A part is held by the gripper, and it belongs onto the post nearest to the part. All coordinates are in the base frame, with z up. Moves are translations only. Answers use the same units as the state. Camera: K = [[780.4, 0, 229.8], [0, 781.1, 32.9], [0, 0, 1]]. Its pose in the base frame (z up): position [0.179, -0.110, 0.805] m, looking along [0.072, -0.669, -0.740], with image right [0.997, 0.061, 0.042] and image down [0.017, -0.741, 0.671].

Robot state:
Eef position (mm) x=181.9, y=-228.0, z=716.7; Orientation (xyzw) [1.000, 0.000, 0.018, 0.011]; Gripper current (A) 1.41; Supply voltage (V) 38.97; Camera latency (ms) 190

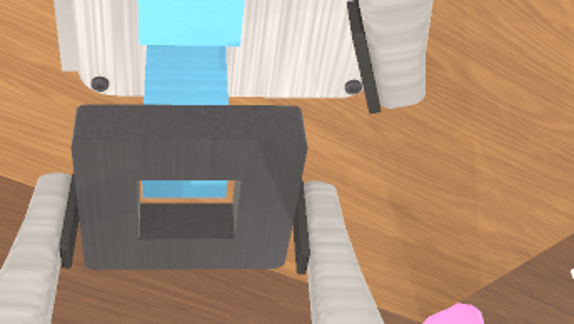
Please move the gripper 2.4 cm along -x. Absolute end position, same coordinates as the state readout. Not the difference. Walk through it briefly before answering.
Now at x=181.9, y=-228.0, z=716.7
Move by x=-24.0, y=0.0, z=0.0
x: 181.9 - 24.0 = 157.9
y: -228.0 + 0.0 = -228.0
z: 716.7 + 0.0 = 716.7
=> x=157.9, y=-228.0, z=716.7
